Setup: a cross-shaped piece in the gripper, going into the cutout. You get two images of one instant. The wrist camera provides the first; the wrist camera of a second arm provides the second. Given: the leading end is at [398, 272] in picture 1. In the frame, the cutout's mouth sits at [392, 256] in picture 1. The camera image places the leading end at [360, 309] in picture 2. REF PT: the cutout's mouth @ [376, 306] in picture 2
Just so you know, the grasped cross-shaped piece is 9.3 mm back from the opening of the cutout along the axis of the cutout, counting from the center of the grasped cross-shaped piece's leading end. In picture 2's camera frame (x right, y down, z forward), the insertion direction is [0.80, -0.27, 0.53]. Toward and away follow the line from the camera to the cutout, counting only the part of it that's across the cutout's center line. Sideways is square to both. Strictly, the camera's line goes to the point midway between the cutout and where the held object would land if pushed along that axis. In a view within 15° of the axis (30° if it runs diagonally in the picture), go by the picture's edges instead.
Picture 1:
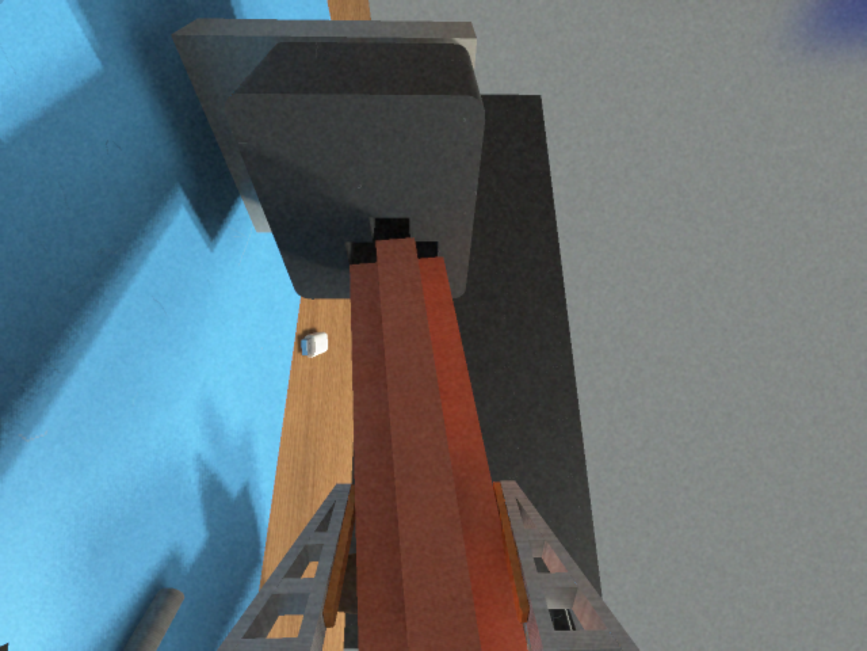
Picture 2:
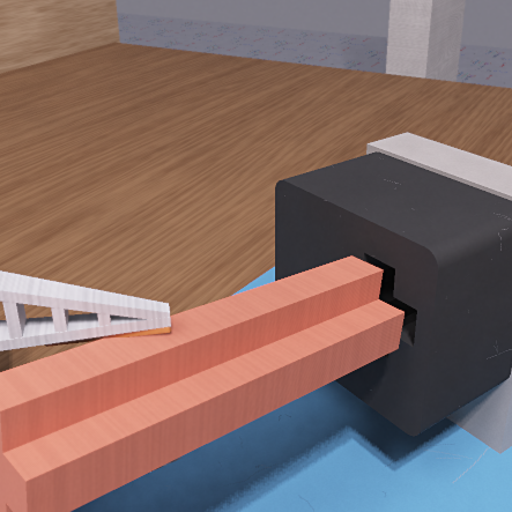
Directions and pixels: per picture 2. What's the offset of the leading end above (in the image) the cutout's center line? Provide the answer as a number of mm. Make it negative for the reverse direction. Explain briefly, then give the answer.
Leading end at [360, 309], cutout at [376, 306]
Gap along the axis ≈ 9.3 mm
Pushed straight in, it lands at [378, 301]
Its miss has a component of 3.7 px toward the top of the picture
Scale that way ≈ 2.75 px/mm
Offset = 3.7 / 2.75 = 1.3 mm
Final answer: 1.3
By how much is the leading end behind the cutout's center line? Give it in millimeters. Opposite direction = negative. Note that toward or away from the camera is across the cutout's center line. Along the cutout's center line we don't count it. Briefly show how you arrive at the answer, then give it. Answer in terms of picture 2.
Picture 2: leading end at [360, 309], cutout at [376, 306]
Picture 1: leading end at [398, 272], cutout at [392, 256]
Let g be the gap along the axis, d the offset away from picture 2's camera, and s the offset downward in picture 2
s ≈ -1.4 mm
In picture 2 it looks 5.8 mm out along the axis: 0.78 g + 0.62 d = 5.8
In picture 1 it looks 6.3 mm out along the axis: 0.64 g - 0.49 d + 0.58 s = 6.3
Solving: g = 9.3 mm, d = -2.4 mm
Final answer: -2.4
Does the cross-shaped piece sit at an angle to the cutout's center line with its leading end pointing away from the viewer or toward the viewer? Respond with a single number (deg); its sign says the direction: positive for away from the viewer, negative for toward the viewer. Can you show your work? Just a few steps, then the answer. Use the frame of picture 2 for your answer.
If it were straight, the cross-shaped piece would be seen about 53° from end-on
It's seen about 44° from end-on
Its rear end leans 53 - 44 = 9° toward the viewer, so its leading end points away from the viewer
Final answer: 9
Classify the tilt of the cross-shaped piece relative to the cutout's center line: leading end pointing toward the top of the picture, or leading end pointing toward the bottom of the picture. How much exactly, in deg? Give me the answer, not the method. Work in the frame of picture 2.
down, 1 degree
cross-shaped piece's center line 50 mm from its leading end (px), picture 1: [411, 384]
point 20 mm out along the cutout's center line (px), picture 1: [390, 290]
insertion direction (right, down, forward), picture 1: [-0.02, -0.77, 0.63]
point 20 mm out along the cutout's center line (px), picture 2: [336, 324]
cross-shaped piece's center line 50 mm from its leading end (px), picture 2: [258, 351]
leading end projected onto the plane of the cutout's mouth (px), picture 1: [399, 258]
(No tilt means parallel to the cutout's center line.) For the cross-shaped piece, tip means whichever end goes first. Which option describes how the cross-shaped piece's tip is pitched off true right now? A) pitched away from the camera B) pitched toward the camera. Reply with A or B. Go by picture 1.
B
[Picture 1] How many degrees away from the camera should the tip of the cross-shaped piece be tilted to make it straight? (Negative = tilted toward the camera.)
5°
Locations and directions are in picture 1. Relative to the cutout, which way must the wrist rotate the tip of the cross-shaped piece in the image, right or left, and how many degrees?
Right, 8 degrees
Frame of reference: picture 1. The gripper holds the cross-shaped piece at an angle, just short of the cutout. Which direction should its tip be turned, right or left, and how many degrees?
Right, 8 degrees
